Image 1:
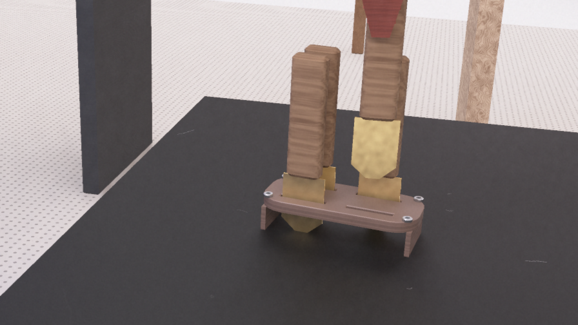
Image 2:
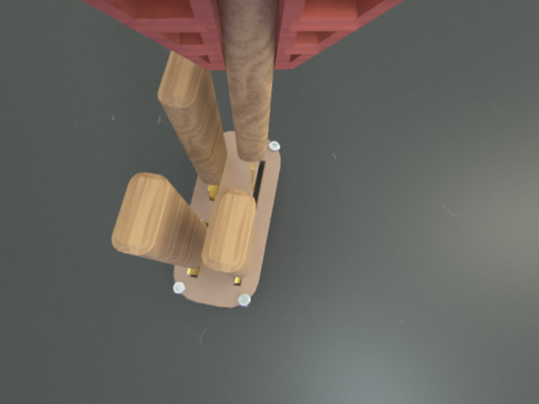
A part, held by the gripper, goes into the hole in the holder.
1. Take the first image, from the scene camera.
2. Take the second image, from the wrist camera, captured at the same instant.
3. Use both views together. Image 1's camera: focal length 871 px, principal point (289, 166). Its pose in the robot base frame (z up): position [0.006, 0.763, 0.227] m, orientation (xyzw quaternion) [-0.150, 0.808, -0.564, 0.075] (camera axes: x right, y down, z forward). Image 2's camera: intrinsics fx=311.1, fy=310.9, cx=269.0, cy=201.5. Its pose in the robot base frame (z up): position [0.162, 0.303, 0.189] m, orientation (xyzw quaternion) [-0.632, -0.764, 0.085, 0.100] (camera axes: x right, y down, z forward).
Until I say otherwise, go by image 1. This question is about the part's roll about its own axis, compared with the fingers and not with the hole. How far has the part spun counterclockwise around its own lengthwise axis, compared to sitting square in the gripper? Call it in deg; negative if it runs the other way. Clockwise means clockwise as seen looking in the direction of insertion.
0.0
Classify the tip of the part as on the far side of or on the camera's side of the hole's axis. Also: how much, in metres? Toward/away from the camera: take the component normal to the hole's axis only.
0.0029 m to the far side
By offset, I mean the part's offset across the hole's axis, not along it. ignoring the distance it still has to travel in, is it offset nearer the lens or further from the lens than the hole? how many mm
further from the lens, 2.9 mm
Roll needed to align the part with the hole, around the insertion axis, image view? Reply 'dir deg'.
cw 13.1
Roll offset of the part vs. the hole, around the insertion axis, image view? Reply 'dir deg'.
ccw 13.1
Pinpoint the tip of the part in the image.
(372, 178)
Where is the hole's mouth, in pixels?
(369, 210)
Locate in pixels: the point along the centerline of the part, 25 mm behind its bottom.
(375, 138)
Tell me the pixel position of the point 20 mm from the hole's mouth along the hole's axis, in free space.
(372, 179)
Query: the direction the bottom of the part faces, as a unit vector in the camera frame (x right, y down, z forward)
[-0.05, 0.93, 0.35]
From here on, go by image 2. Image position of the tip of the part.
(252, 171)
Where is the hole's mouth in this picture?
(257, 183)
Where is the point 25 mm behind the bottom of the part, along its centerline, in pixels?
(251, 150)
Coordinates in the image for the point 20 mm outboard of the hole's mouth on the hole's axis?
(258, 171)
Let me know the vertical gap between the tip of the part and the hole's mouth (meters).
0.0195
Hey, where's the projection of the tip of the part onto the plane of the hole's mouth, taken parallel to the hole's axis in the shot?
(252, 183)
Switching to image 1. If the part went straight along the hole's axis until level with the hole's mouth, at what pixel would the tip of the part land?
(369, 208)
